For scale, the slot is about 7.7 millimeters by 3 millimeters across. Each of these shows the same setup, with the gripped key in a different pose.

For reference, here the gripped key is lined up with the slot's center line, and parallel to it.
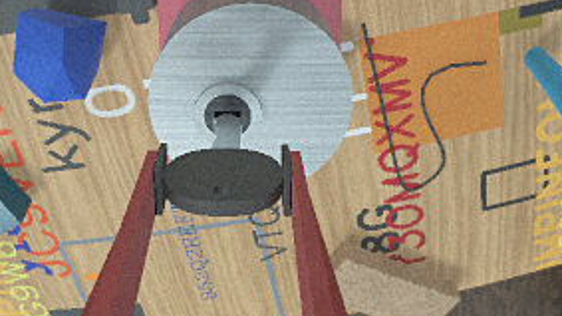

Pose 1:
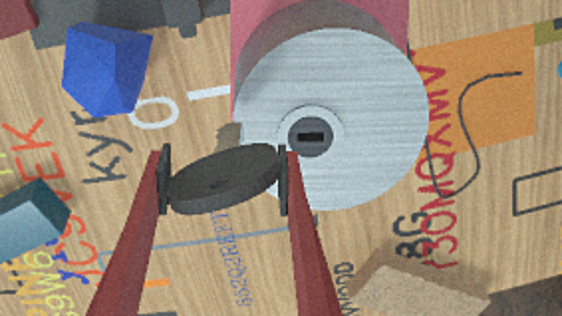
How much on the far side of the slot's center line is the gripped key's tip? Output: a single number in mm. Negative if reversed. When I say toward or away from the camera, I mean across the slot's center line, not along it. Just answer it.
-7.5

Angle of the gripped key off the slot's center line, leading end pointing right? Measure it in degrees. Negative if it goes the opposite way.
+1

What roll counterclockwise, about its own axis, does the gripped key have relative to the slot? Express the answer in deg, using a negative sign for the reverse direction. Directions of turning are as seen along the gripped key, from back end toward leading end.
+19

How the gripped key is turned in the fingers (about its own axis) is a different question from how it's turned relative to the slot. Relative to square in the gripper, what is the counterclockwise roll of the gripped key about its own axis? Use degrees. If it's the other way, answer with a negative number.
+19

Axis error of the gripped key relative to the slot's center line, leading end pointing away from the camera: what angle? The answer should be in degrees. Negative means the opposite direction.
+5

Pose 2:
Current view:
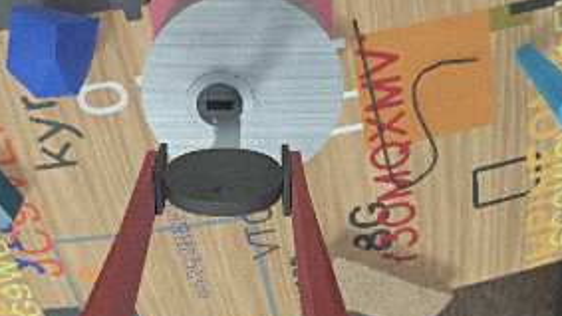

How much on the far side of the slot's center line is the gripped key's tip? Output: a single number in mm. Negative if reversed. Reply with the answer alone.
+2.4

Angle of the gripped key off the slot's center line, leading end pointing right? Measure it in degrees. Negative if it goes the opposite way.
+1

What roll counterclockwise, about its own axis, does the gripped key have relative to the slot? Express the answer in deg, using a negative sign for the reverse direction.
0

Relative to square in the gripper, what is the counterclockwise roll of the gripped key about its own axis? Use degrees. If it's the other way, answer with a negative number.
0

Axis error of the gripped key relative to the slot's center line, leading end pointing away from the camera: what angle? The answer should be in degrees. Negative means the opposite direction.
-1

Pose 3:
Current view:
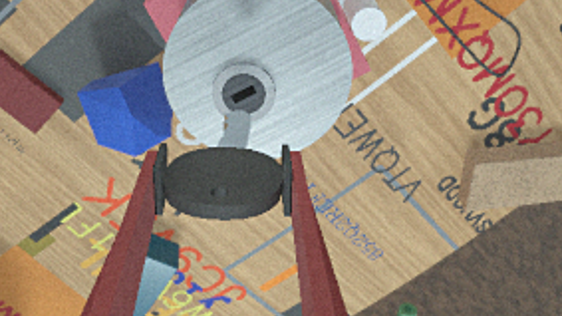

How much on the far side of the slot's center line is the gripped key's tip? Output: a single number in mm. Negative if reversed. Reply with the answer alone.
-1.1

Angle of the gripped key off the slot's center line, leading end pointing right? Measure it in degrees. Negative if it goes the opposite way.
+3

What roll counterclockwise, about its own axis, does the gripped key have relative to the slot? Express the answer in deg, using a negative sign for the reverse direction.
-29

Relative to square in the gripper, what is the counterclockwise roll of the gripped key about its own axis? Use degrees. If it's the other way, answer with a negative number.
0

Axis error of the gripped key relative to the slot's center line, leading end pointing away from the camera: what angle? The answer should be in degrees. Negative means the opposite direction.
-2

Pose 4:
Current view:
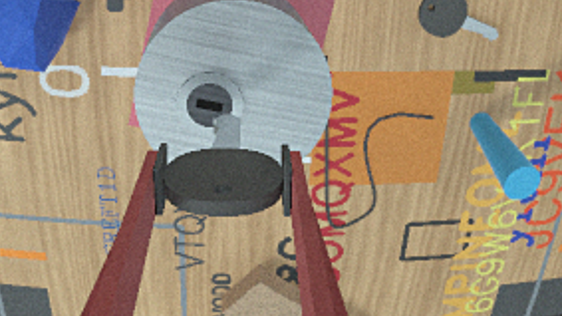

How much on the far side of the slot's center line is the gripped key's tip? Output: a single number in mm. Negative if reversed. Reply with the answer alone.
+1.4

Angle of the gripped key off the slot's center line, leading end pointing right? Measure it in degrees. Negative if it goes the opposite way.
+3

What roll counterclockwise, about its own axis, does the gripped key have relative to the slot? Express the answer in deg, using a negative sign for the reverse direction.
+13

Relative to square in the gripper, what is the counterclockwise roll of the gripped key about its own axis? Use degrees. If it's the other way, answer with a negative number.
0

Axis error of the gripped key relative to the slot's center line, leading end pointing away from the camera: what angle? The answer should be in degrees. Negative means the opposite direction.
-2

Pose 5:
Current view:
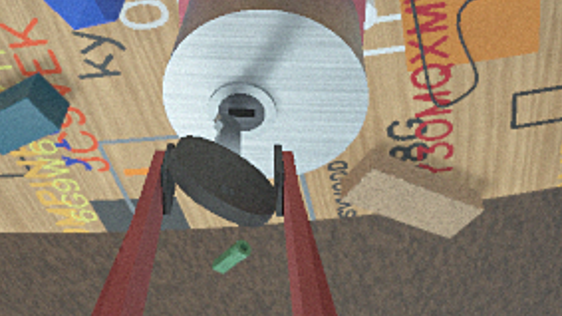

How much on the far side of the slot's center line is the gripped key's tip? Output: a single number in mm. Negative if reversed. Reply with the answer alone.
+0.7

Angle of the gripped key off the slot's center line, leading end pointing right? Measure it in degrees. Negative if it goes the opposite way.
-3

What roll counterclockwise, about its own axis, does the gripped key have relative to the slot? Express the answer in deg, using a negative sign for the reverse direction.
-31

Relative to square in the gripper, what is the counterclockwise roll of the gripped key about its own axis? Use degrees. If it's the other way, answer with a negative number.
-31

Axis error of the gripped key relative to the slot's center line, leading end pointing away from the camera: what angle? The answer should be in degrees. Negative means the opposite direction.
+15

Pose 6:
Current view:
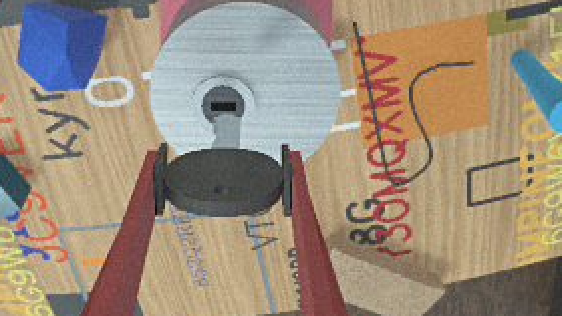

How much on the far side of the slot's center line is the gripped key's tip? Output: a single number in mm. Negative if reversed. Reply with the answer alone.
-2.7

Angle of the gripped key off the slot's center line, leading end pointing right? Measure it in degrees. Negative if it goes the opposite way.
0

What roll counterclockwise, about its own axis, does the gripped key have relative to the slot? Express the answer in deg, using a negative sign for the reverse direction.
+1

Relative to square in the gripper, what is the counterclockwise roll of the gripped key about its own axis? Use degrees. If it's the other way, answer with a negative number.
0

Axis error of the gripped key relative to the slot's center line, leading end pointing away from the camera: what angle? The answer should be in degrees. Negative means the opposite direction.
0

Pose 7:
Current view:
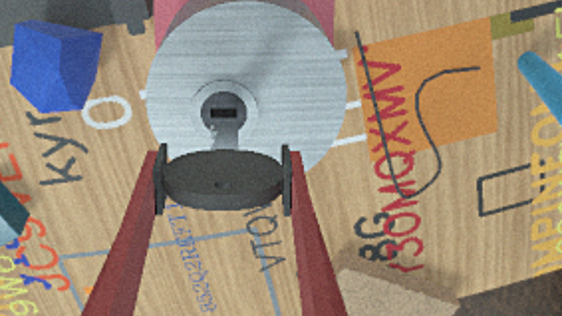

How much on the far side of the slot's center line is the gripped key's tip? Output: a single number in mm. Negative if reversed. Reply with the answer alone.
+1.9

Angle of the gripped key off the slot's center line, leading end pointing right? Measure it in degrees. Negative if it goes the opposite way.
-1

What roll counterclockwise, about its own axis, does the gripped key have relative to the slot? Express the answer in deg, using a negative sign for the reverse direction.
-1

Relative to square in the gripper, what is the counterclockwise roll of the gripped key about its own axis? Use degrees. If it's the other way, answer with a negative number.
0

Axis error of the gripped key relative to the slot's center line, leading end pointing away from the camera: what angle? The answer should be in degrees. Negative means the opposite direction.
+2
